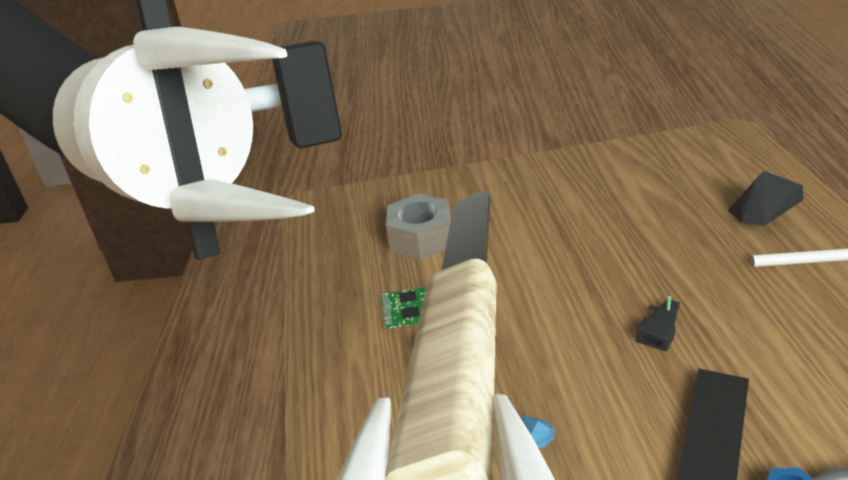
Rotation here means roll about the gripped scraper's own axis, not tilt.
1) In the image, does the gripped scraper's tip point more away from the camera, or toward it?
Away

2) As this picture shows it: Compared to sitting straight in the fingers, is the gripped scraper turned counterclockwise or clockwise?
Counterclockwise

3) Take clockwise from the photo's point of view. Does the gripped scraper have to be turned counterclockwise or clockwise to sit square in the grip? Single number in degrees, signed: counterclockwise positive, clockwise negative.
-23
